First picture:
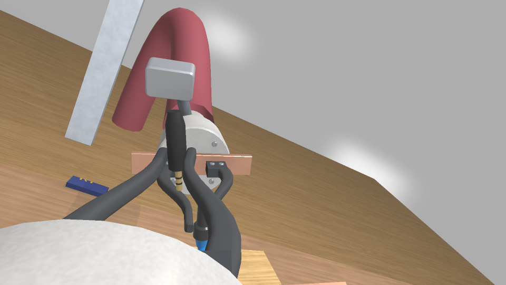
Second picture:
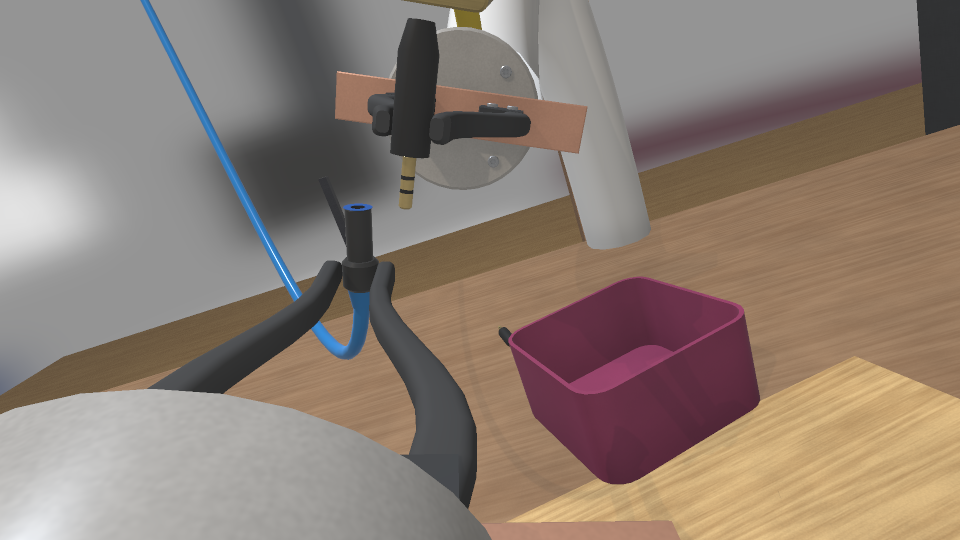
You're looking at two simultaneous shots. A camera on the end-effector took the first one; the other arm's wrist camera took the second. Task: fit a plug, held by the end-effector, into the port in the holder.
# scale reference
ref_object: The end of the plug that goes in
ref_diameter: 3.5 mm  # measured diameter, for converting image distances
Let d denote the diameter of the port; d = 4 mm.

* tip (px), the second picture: x=405, y=208
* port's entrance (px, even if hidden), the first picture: x=204, y=199
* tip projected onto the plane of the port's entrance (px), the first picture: x=179, y=193
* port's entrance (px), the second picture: x=357, y=207
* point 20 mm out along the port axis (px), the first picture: x=207, y=166
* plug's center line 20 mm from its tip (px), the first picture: x=177, y=157
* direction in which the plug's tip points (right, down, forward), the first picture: [-0.04, 0.93, 0.36]

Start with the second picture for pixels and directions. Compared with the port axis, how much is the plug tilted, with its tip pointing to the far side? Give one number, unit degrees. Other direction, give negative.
-0.8
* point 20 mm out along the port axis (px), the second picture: x=354, y=132
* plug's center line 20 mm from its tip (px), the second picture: x=411, y=130
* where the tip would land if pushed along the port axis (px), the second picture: x=405, y=215

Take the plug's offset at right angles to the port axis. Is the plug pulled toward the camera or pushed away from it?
pulled

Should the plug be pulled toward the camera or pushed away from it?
pushed
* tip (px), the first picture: x=179, y=190

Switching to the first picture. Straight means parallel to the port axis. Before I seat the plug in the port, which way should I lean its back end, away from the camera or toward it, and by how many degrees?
Away from the camera, by 1.8 degrees.
